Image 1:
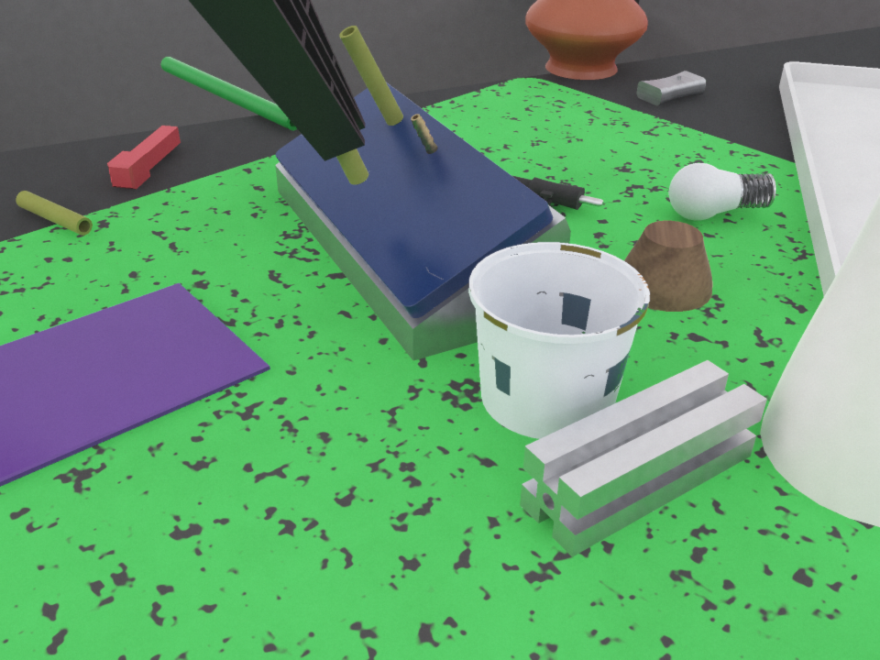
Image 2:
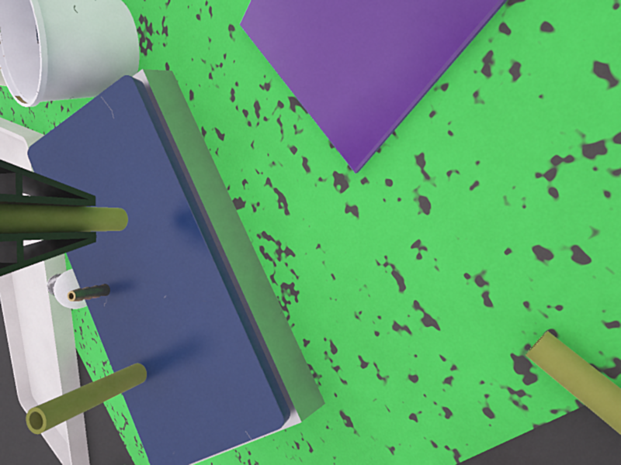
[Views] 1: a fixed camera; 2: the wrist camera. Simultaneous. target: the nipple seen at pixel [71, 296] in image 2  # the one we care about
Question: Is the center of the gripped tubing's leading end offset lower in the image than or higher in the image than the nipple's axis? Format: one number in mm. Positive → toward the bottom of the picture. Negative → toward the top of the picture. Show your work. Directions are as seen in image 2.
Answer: Leading end at x=119, y=219, nipple at x=71, y=296
Gap along the axis ≈ 1.0 mm
Pushed straight on, it lands at x=122, y=219
Its miss has a component of 71.6 px toward the top of the picture
Scale that way ≈ 3.16 px/mm
Offset = 71.6 / 3.16 = 22.7 mm
Final answer: -22.7

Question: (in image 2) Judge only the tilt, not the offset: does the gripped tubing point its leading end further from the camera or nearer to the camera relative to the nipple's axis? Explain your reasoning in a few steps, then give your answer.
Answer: Leading end at x=119, y=219
30 mm back along its center line: x=24, y=218
If it were straight, that would be at x=30, y=218
The difference has a component of 6.5 px further from the camera
At about 3.09 px/mm, that's 6.5 / 3.09 = 2.1 mm
Its tail end leans asin(2.1 / 30) = 4° that way, so its leading end points nearer to the camera
Final answer: nearer

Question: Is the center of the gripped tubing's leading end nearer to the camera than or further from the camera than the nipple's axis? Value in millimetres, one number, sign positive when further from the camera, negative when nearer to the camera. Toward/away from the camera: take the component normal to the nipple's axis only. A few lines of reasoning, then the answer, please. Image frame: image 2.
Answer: Image 2: leading end at x=119, y=219, nipple at x=71, y=296
Image 1: leading end at x=359, y=178, nipple at x=415, y=117
Let g be the gap along the axis, d the offset away from image 2's camera, and s the offset downward in image 2
s ≈ -22.6 mm
In image 2 it looks -16.1 mm out along the axis: 0.73 g + 0.68 d + 0.06 s = -16.1
In image 1 it looks -25.6 mm across the axis (right is positive): 0.99 d + 0.14 s = -25.6
Solving: g = 0.9 mm, d = -22.7 mm
Final answer: -22.7
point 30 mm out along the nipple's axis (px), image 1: x=377, y=43
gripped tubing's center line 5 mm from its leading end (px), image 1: x=353, y=166
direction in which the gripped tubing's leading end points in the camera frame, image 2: [0.38, -0.01, 0.93]
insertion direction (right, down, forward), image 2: [0.31, -0.01, 0.95]
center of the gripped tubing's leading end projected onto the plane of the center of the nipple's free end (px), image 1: x=360, y=180
